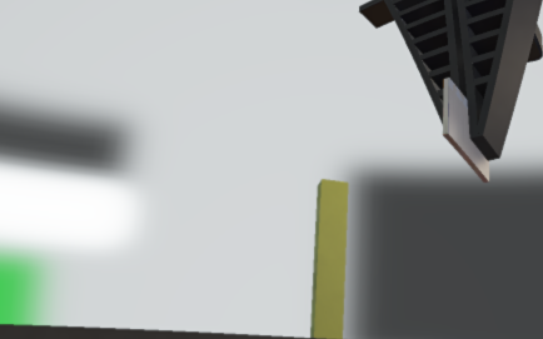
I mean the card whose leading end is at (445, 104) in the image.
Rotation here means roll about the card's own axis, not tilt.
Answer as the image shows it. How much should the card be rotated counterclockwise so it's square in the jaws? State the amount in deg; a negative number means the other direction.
2

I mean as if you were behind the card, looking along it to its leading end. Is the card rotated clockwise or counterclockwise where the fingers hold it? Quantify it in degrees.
2° counterclockwise

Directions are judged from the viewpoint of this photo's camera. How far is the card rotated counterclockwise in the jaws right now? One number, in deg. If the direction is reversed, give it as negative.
-2
